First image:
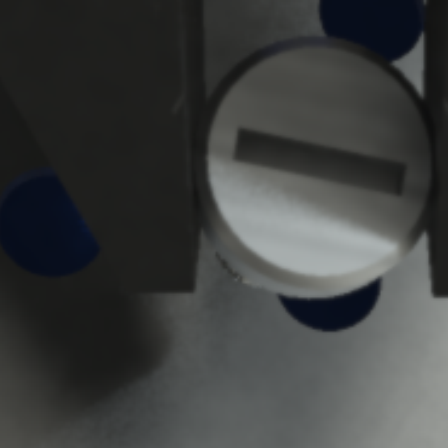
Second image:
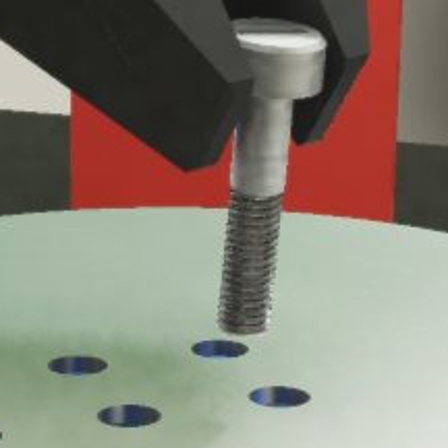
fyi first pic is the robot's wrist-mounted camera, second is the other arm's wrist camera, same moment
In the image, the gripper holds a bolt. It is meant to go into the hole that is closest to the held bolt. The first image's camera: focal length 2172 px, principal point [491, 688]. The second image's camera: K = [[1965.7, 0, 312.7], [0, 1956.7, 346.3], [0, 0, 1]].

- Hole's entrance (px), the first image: [328, 277]
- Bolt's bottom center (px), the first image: [262, 239]
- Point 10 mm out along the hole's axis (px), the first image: [345, 241]
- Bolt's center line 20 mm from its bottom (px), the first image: [292, 198]
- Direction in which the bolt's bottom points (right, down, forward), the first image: [-0.18, -0.10, 0.98]
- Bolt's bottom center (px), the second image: [242, 327]
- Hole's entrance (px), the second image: [279, 396]
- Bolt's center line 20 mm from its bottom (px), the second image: [260, 156]
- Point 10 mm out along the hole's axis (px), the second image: [281, 312]
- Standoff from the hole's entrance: 9 mm
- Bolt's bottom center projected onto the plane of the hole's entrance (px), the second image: [241, 403]
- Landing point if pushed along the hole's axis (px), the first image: [251, 271]
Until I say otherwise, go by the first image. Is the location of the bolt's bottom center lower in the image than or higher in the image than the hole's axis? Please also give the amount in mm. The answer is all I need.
0 mm
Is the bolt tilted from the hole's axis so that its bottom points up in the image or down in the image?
Up
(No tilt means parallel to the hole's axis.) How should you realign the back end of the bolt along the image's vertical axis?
Tilt it up
